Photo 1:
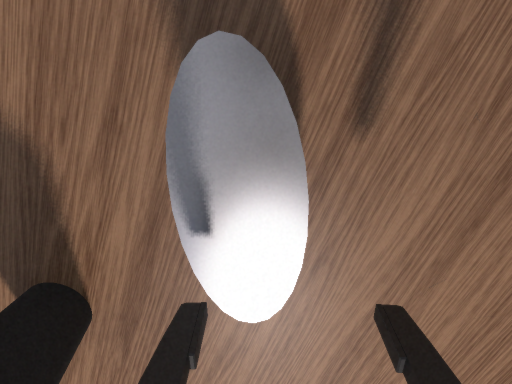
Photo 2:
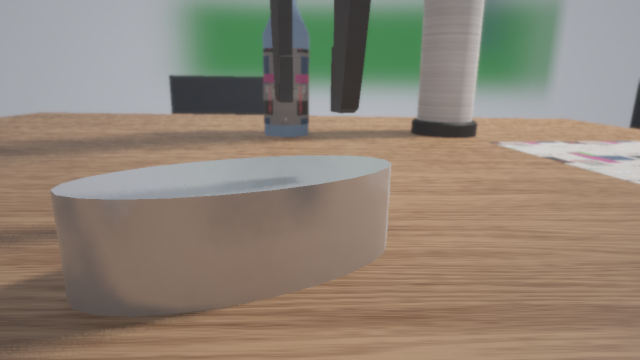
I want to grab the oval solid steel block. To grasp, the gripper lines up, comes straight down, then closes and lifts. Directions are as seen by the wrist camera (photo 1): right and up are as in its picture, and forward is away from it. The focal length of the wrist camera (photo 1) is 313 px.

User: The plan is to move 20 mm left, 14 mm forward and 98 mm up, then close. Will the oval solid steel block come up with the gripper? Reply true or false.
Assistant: false

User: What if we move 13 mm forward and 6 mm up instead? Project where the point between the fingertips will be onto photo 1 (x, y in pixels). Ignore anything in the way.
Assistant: [286, 282]

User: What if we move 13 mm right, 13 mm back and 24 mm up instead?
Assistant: [334, 252]

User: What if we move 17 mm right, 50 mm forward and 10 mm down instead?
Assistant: [311, 293]

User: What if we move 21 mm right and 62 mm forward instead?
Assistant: [314, 268]

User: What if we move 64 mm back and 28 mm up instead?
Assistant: [331, 287]

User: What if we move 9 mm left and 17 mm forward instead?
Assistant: [265, 294]
